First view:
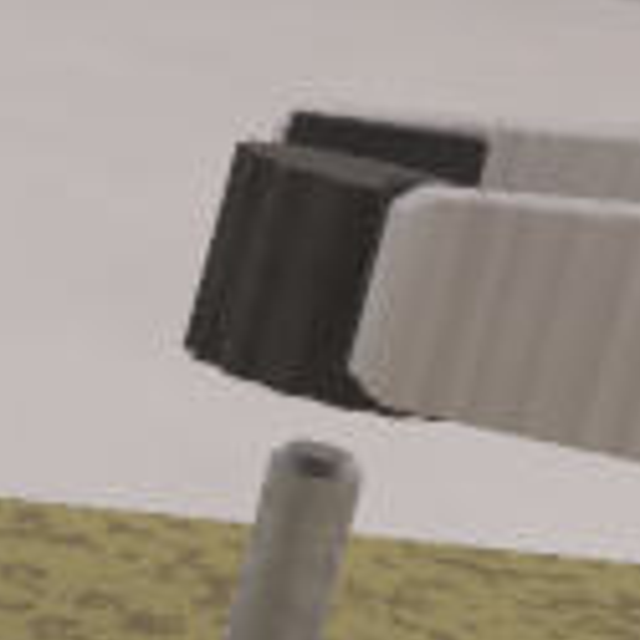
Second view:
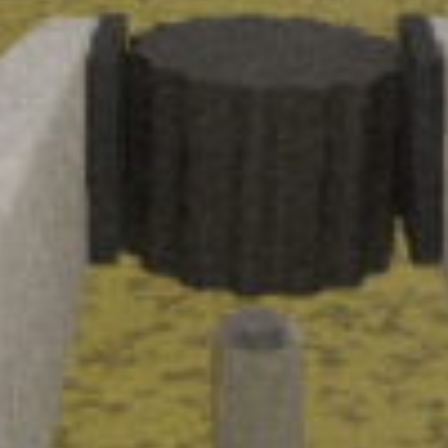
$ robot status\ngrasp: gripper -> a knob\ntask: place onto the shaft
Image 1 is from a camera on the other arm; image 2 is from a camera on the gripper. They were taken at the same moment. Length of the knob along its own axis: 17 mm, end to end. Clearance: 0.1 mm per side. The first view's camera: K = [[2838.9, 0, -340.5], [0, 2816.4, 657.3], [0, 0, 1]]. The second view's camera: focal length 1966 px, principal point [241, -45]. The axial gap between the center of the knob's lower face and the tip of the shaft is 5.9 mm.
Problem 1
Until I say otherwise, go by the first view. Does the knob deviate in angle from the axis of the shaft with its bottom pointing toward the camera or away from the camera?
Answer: toward
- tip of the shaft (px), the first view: [321, 450]
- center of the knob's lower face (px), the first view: [320, 379]
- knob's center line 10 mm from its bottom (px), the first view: [355, 259]
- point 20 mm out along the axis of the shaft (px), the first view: [383, 211]
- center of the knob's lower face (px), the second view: [257, 245]
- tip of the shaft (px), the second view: [257, 319]
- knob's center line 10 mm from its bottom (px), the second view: [263, 129]
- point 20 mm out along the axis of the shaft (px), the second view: [257, 83]
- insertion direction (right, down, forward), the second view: [0.00, 0.98, 0.18]
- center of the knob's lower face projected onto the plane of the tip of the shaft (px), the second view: [257, 313]
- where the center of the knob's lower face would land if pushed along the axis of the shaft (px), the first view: [303, 447]
